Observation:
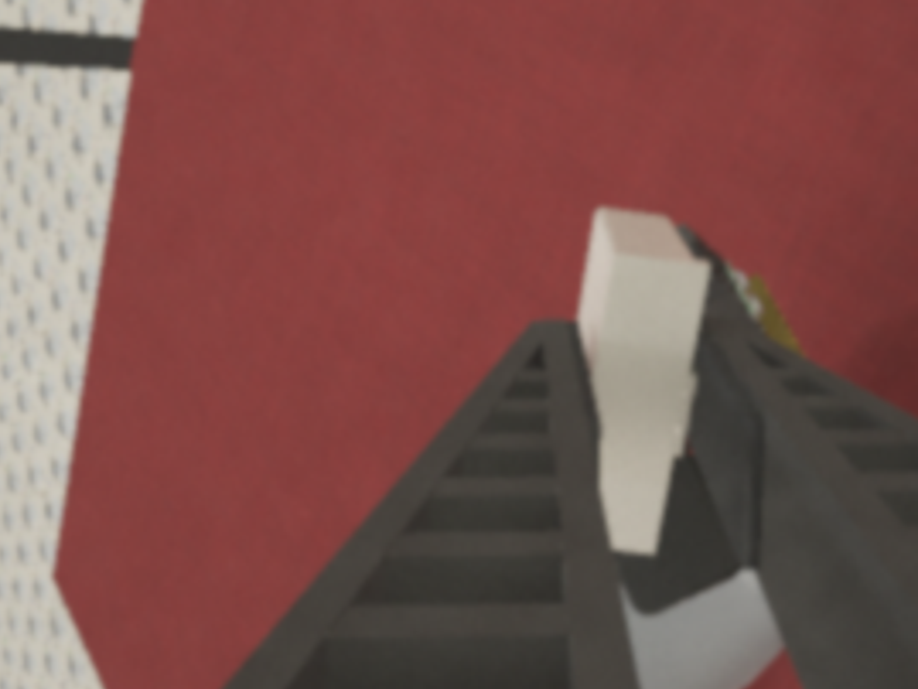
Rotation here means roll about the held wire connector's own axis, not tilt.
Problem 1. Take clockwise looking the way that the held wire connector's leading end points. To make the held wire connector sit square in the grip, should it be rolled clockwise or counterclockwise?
counterclockwise

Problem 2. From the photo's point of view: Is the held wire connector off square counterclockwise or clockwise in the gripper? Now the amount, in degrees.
clockwise, 9°
